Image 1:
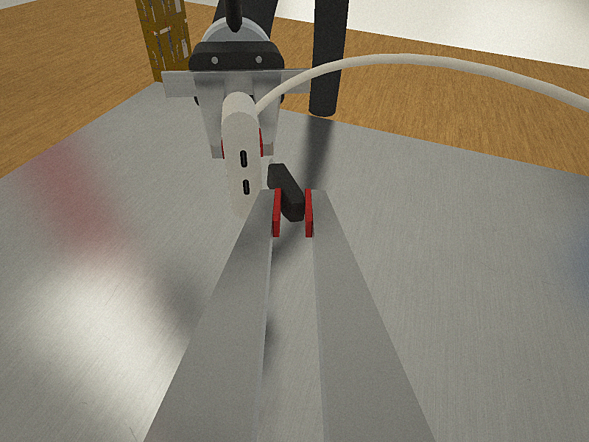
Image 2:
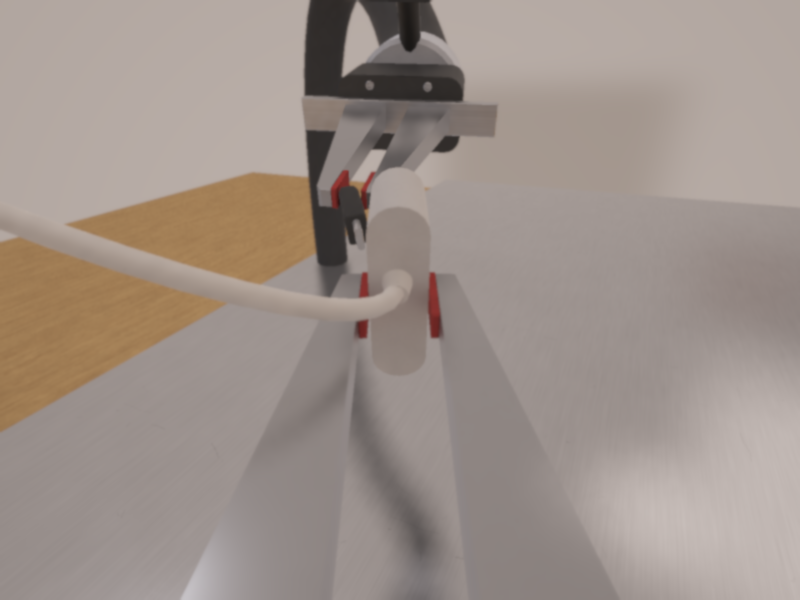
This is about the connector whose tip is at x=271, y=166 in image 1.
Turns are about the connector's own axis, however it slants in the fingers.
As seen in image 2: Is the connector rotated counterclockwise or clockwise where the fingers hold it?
Counterclockwise

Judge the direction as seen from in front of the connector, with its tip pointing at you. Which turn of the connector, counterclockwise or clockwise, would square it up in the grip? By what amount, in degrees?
Clockwise, 6.7 degrees
